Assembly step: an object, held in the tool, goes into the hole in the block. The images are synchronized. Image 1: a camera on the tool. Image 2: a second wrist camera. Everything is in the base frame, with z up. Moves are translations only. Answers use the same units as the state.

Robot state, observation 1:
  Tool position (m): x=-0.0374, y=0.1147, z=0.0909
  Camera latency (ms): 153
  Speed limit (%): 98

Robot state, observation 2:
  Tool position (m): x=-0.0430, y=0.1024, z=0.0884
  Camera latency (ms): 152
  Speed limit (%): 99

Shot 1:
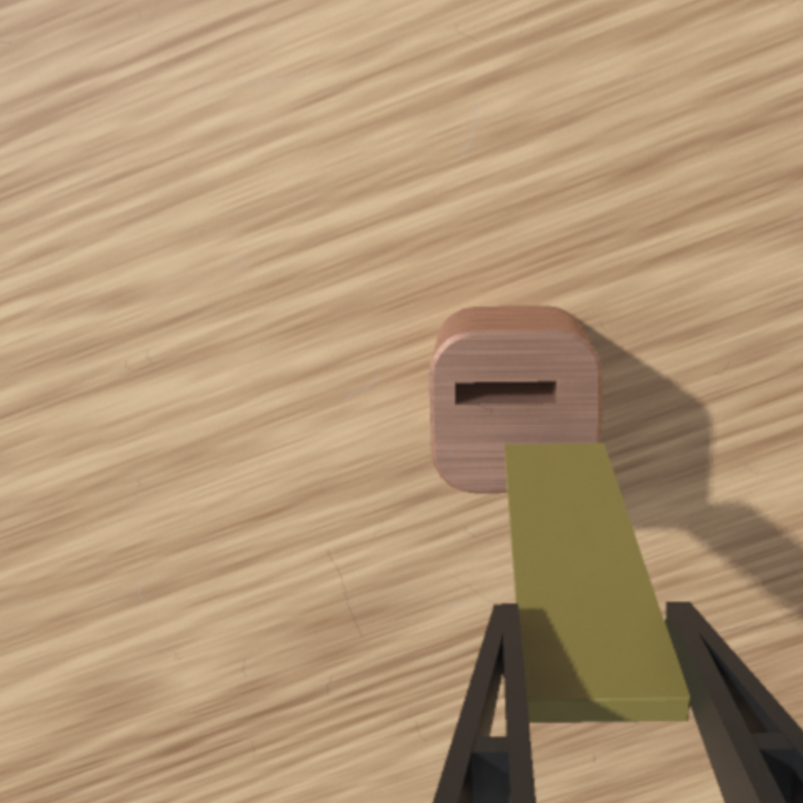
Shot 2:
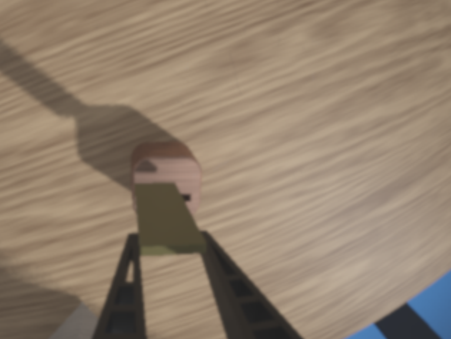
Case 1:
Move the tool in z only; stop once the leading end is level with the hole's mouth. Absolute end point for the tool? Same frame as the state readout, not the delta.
x=-0.0430, y=0.1024, z=0.0814

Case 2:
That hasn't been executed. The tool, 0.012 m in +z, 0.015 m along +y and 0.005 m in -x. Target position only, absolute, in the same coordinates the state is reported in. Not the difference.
x=-0.0480, y=0.1174, z=0.1004
